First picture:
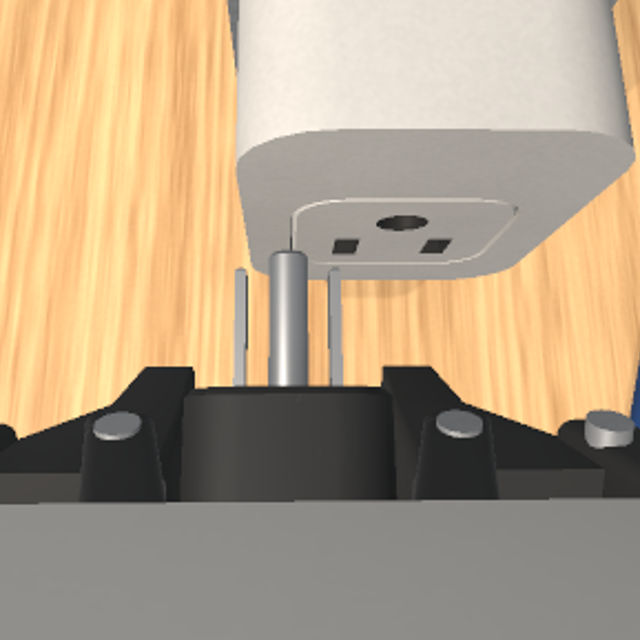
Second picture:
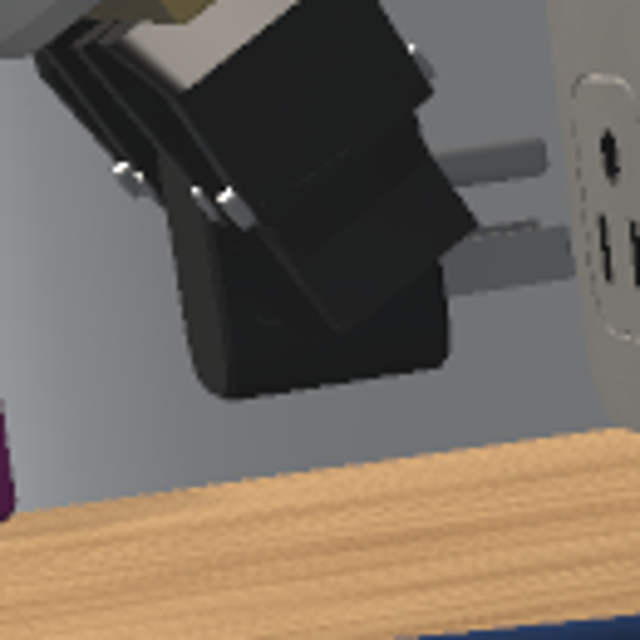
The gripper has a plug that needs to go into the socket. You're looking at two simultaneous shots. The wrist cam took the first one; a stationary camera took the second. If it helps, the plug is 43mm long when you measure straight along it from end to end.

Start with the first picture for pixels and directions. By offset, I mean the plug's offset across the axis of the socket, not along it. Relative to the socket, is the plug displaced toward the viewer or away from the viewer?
Toward the viewer

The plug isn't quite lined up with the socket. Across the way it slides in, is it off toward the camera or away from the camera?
toward

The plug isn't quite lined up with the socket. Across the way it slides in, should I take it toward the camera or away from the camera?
away

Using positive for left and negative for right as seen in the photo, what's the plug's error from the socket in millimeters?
+14.4 mm
